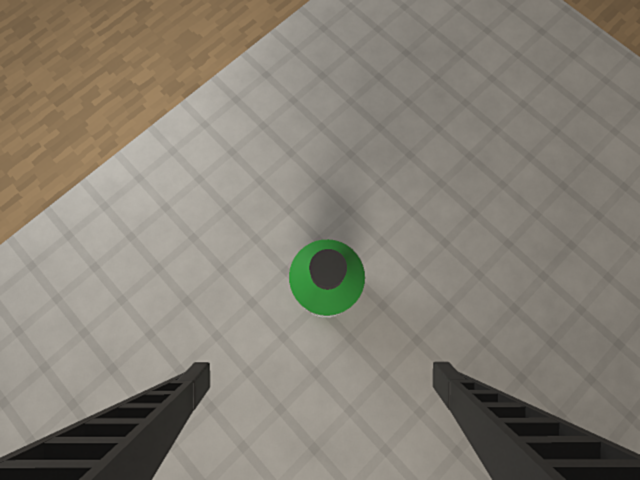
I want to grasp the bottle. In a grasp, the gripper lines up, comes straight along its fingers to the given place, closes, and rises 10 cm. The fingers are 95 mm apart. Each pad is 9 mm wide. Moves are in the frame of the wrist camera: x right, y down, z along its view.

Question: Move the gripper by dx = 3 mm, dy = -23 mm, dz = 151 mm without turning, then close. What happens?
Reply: It's held firmly, and lifts cleanly.

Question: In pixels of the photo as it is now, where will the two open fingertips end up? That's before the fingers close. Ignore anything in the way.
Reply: [267, 281] and [380, 281]
